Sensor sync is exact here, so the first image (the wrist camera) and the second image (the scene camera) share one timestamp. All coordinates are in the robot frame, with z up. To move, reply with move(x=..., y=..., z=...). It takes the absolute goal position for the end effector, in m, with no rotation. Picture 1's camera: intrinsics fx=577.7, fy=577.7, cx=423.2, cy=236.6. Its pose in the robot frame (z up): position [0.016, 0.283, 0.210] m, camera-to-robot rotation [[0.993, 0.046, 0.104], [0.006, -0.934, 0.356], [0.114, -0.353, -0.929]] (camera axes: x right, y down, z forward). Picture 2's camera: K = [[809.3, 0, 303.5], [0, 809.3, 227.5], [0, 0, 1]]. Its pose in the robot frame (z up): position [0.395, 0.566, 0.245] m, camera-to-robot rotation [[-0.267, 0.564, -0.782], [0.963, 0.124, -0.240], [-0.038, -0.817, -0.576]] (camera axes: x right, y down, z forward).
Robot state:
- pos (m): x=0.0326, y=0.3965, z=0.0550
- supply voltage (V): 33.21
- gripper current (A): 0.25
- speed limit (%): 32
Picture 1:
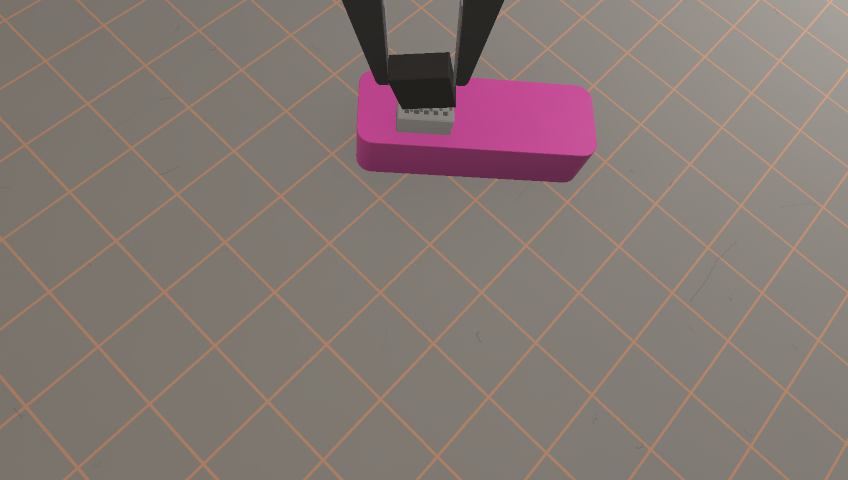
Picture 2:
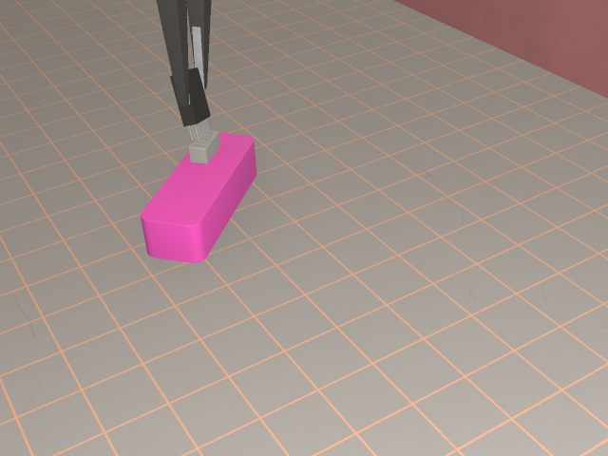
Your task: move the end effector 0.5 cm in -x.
move(x=0.0276, y=0.3965, z=0.0550)
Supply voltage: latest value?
33.21 V
